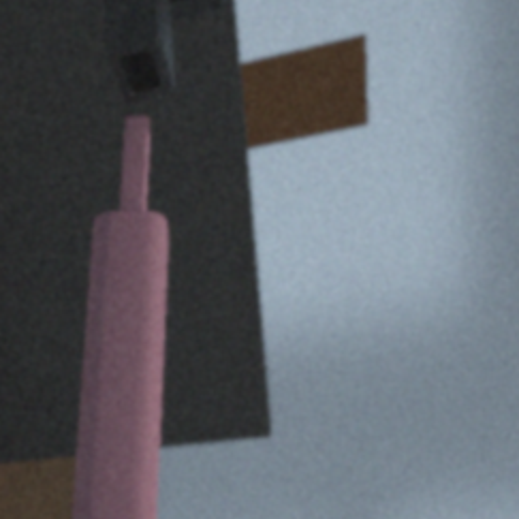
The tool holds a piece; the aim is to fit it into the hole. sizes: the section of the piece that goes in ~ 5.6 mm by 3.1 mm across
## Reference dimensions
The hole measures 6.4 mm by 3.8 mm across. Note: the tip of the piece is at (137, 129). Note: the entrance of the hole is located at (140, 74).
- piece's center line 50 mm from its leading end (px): (117, 487)
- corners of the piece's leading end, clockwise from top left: (125, 115), (148, 115), (149, 143), (127, 143)
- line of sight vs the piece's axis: 53°
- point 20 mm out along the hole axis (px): (147, 217)
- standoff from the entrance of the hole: 1.6 mm
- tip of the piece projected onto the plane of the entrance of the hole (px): (137, 119)
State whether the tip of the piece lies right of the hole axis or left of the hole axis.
left
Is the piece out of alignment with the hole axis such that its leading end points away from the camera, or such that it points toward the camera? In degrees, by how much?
toward, 1°
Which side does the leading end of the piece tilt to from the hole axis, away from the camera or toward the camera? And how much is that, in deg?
toward, 1°
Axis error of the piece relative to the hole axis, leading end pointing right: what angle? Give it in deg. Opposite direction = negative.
5
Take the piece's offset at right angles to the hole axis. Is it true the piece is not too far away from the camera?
No
